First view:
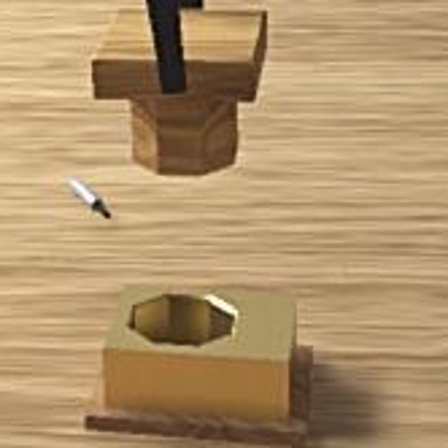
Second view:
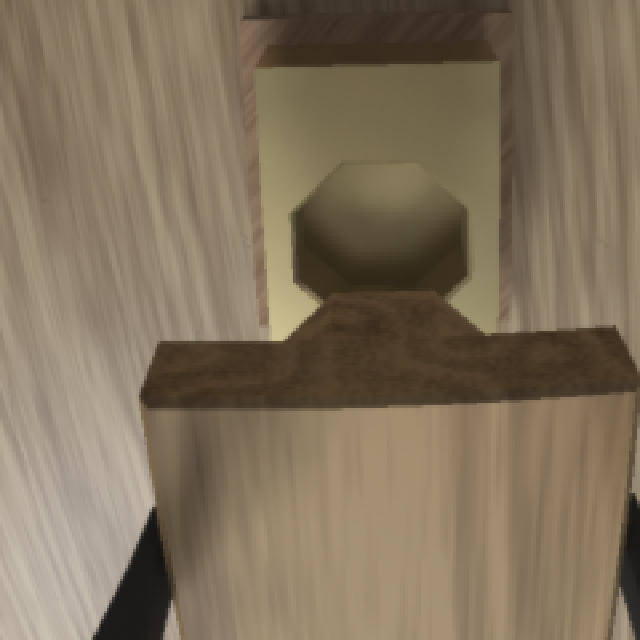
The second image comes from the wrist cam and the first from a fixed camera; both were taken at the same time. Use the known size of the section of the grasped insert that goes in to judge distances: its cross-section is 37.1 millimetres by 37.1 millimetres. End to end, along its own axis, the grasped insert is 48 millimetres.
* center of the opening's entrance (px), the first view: (182, 318)
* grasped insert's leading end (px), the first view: (186, 157)
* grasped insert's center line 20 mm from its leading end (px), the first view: (184, 106)
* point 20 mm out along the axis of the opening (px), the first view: (181, 272)
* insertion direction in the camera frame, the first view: [0.05, 0.94, 0.34]
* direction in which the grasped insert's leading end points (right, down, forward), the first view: [0.07, 0.93, 0.35]
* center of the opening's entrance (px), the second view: (382, 247)
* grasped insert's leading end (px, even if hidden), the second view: (385, 389)
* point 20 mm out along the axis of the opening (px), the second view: (382, 283)
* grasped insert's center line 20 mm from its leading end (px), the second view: (389, 459)
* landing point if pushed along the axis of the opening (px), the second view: (383, 238)
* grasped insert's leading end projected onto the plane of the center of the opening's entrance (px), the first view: (187, 319)
